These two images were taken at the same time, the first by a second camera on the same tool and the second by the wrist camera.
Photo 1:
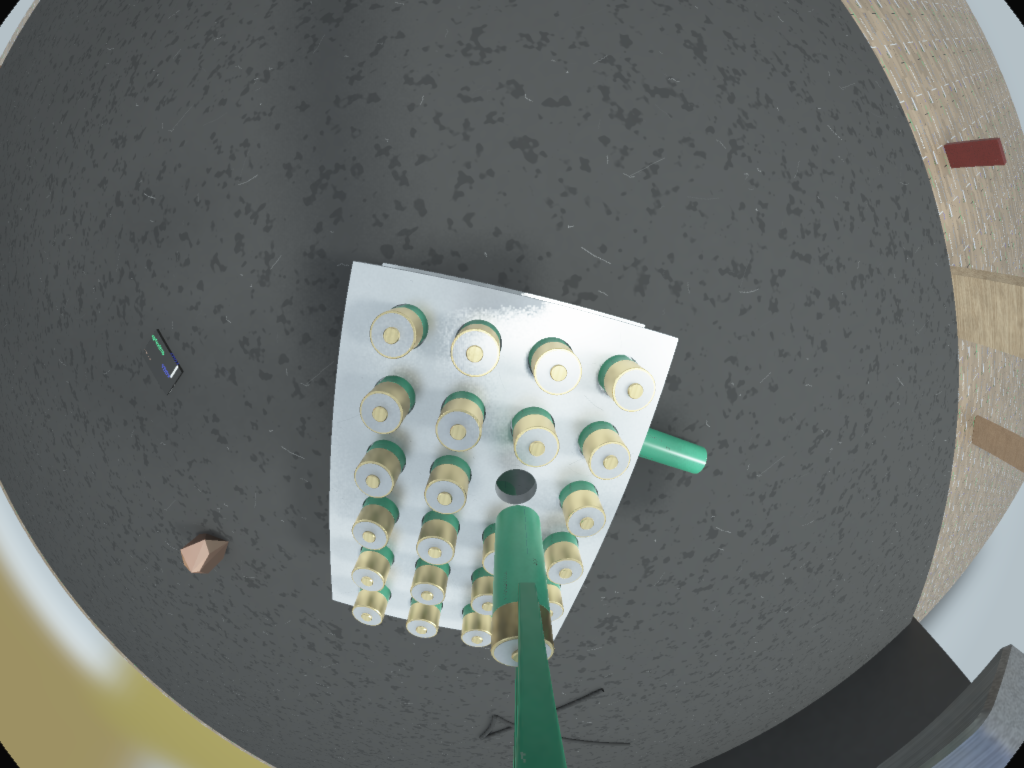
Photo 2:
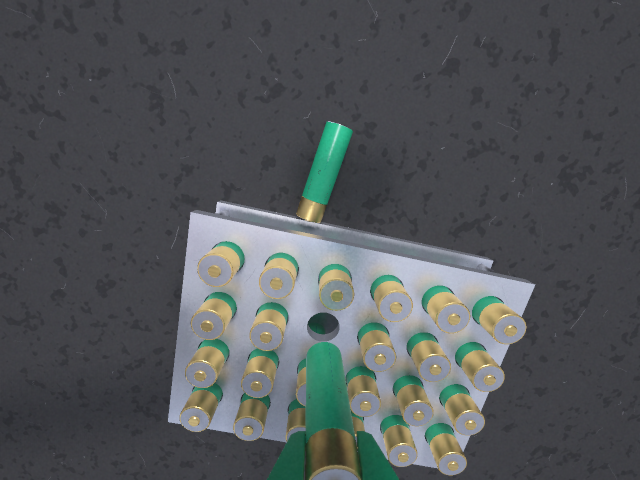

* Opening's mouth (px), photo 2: (323, 327)
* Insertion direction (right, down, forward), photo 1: [-0.03, -0.28, 0.96]
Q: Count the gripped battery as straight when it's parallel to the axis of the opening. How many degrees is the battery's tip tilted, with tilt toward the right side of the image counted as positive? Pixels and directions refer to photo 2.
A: -2°
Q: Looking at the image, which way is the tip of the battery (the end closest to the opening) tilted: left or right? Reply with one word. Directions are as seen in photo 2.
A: left
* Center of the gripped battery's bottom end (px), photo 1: (517, 521)
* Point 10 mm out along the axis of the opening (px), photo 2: (323, 339)
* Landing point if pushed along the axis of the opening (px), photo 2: (323, 327)
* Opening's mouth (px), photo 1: (516, 487)
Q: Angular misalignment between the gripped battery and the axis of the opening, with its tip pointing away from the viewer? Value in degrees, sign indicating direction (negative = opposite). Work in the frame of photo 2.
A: -1
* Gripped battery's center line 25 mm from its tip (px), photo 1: (519, 577)
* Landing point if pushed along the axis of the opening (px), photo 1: (515, 487)
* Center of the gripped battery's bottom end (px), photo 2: (323, 356)
